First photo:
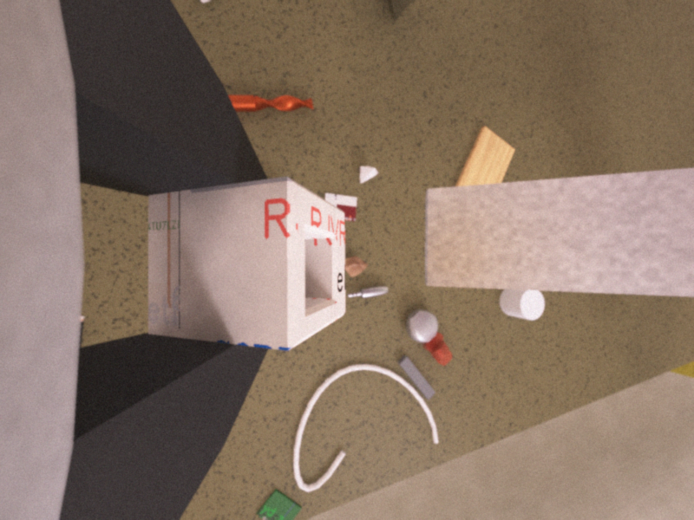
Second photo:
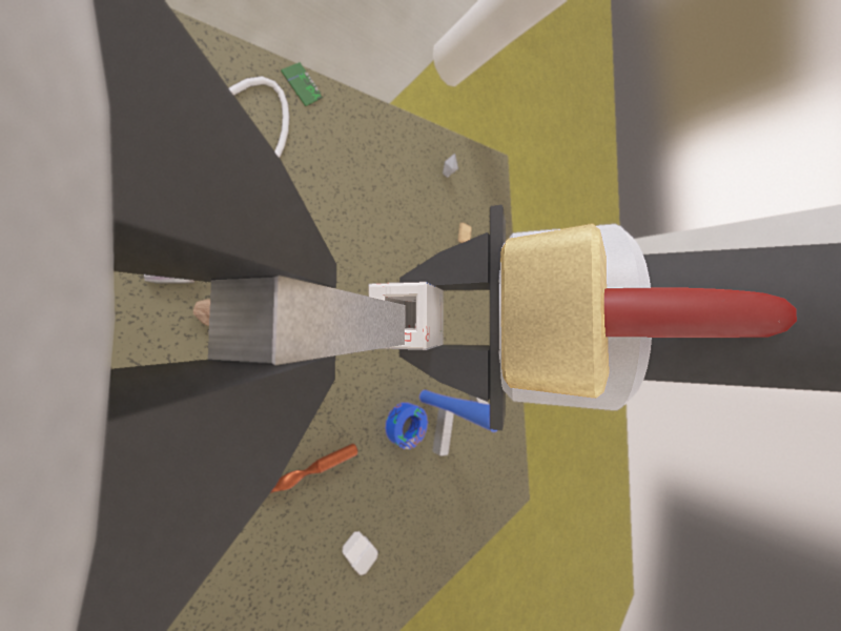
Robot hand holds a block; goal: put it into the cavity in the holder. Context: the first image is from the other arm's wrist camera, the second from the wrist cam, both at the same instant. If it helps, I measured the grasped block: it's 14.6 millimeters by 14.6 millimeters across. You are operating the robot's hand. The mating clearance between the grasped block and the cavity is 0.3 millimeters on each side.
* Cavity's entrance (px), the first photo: (323, 269)
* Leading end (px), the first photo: (425, 241)
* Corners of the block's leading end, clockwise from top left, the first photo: (425, 189), (425, 209), (425, 279), (424, 285)
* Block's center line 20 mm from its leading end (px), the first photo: (562, 239)
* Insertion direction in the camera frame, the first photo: [-0.95, 0.01, 0.31]
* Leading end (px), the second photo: (387, 324)
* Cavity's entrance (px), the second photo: (399, 313)
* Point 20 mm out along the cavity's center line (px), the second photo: (380, 311)
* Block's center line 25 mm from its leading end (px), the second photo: (353, 323)
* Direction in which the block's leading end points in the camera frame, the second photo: [0.28, 0.04, 0.96]
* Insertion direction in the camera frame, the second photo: [0.29, 0.02, 0.96]
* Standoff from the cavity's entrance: 21.2 mm
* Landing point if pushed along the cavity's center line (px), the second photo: (405, 324)
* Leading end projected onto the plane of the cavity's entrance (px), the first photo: (317, 244)

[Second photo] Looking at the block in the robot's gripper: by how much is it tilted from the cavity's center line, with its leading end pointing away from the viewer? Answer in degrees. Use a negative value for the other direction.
0.0

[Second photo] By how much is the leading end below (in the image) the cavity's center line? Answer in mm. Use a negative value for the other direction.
5.0

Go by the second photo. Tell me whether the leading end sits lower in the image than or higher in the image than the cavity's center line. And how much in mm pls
5.0 mm lower

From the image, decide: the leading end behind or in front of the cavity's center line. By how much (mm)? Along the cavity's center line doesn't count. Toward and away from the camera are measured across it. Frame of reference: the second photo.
3.4 mm in front

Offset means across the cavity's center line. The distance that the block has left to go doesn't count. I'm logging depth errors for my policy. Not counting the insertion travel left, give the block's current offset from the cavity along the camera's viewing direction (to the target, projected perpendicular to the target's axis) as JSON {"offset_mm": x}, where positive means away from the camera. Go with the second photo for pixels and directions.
{"offset_mm": -3.4}

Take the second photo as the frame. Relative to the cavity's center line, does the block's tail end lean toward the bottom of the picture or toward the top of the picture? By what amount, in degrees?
1.2 degrees up
